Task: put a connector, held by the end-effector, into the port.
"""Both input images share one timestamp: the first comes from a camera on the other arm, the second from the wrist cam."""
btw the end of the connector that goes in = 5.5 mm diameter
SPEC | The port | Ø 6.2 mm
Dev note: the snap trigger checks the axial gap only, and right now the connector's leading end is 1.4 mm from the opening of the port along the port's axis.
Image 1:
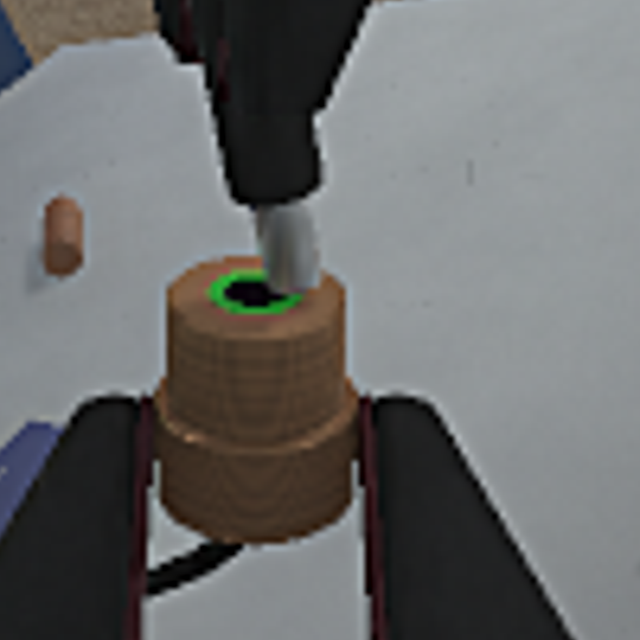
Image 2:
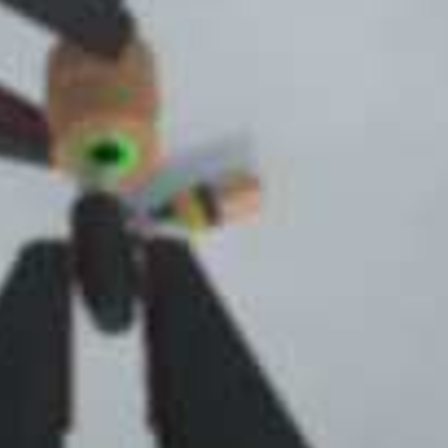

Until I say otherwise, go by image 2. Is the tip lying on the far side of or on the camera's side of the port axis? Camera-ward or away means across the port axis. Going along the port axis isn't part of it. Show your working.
Image 2: tip at (90, 173), port at (106, 154)
Image 1: tip at (296, 286), port at (255, 292)
Let g be the gap along the axis, d the offset away from image 2's camera, and s the offset to the right in image 2
s ≈ -2.8 mm
In image 2 it looks 3.0 mm out along the axis: 0.69 g + 0.72 d + 0.01 s = 3.0
In image 1 it looks 3.8 mm across the axis (right is positive): 0.91 d - 0.42 s = 3.8
Solving: g = 1.4 mm, d = 2.9 mm
Final answer: far side
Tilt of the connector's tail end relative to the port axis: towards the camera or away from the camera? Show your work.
If it were straight, the connector would be seen about 45° from end-on
It's seen about 35° from end-on
Its tail end leans 45 - 35 = 10° towards the camera, so its tip points away from the camera
Final answer: towards
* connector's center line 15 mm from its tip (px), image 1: (268, 147)
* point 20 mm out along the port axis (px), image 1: (255, 102)
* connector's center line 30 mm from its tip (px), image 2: (109, 290)
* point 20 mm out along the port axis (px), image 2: (112, 243)
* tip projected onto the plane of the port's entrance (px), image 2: (90, 167)
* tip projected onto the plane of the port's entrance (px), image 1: (296, 298)
